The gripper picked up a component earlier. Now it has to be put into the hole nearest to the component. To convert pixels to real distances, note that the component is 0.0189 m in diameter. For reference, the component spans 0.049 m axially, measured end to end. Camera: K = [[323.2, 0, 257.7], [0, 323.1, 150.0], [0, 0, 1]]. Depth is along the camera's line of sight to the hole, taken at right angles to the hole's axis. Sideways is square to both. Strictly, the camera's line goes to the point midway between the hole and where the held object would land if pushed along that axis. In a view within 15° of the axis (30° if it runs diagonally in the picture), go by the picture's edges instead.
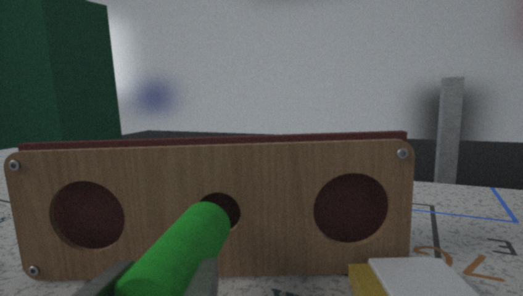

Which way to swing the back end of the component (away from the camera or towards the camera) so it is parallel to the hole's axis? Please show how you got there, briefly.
Leading end at [207, 223]
30 mm back along its center line: [177, 265]
If it were straight, that would be at [190, 264]
The difference has a component of 5.9 px away from the camera
At about 3.01 px/mm, that's 5.9 / 3.01 = 2.0 mm
Its back end leans asin(2.0 / 30) = 4° that way, so its leading end points towards the camera
Final answer: Towards
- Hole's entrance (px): [218, 213]
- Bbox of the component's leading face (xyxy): [187, 203, 227, 242]
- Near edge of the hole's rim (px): [225, 193]
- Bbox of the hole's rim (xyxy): [195, 192, 240, 234]
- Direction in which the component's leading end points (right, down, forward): [0.16, -0.20, 0.97]
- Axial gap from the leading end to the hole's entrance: 10.8 mm
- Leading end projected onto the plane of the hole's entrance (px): [212, 212]
